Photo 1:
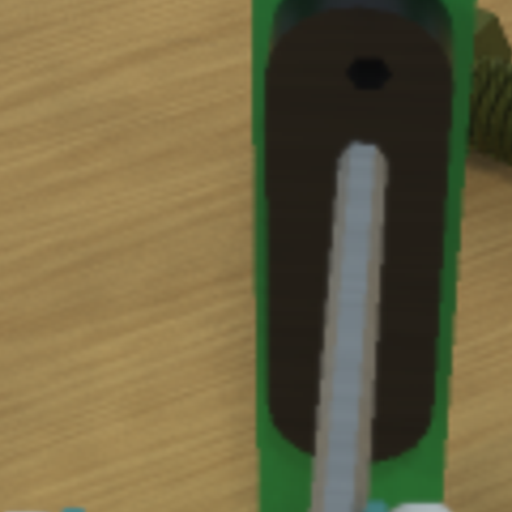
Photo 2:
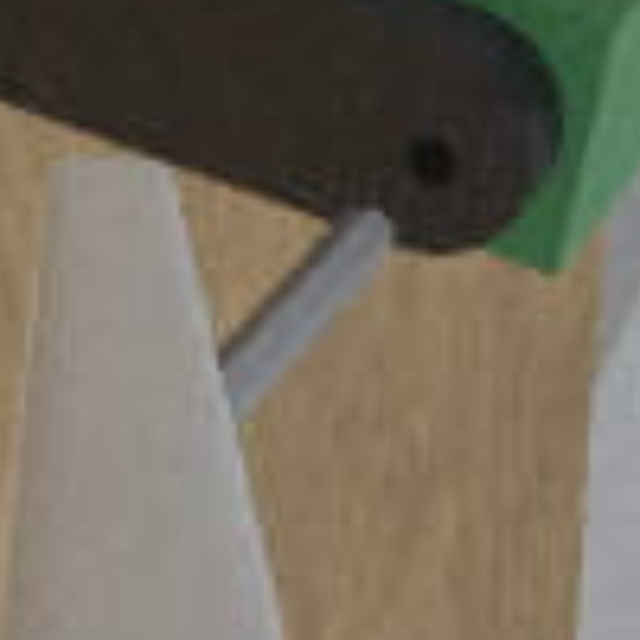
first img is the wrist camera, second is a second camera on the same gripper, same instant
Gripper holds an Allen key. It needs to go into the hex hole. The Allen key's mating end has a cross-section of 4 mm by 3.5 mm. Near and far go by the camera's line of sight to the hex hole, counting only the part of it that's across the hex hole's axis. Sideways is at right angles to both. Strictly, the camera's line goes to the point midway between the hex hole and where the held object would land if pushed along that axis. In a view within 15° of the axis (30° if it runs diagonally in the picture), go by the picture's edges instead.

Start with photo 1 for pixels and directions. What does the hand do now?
It's lined up and straight, so slide it straight in.
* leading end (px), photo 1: [362, 158]
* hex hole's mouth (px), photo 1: [368, 73]
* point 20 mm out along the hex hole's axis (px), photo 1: [358, 223]
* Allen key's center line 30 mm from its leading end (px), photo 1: [345, 418]
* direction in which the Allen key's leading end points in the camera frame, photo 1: [0.11, -0.61, 0.78]
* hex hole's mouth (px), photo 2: [431, 161]
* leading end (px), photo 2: [369, 229]
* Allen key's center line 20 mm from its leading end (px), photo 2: [250, 360]
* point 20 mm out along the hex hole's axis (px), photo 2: [322, 280]
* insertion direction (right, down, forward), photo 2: [0.45, -0.40, 0.80]
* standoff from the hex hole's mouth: 11.8 mm
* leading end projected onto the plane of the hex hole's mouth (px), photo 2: [432, 161]
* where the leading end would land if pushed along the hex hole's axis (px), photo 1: [368, 73]
